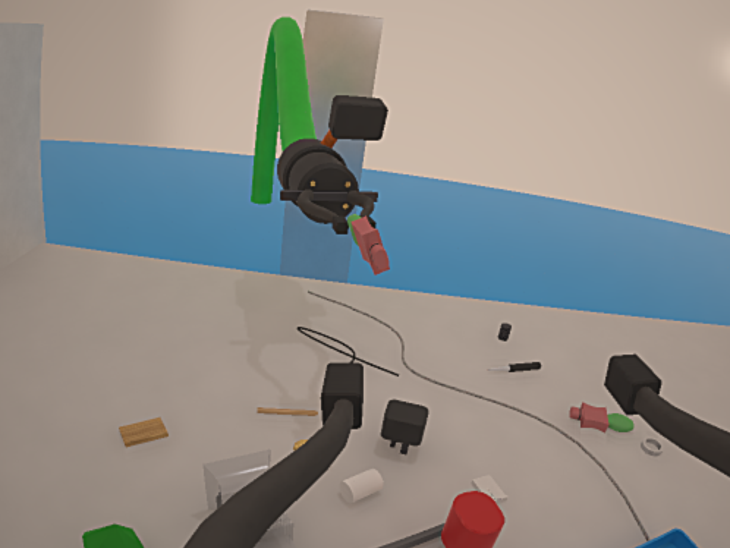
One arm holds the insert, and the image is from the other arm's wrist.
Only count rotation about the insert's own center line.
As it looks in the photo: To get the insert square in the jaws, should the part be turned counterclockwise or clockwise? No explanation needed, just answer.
clockwise
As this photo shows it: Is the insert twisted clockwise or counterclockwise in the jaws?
counterclockwise
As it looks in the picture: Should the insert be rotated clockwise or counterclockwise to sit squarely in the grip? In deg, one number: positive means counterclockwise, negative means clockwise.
-23
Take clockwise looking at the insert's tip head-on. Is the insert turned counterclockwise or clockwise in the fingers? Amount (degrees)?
counterclockwise, 23 degrees
